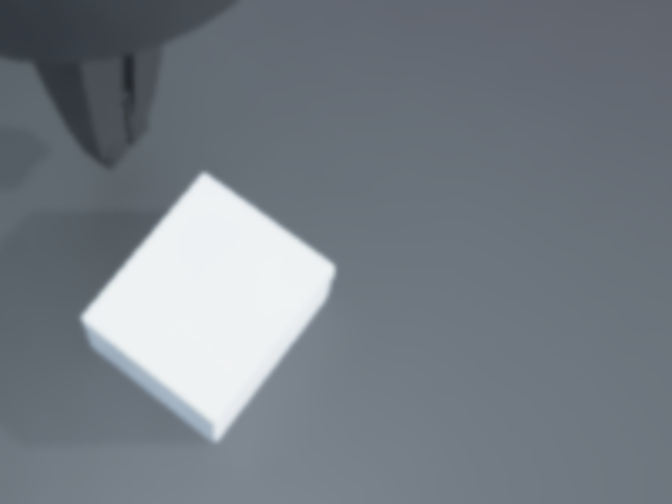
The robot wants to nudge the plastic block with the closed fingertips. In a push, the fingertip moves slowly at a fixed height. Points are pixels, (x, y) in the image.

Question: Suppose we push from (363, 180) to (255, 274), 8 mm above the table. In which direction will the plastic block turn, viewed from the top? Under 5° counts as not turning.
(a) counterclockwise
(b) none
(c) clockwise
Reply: b
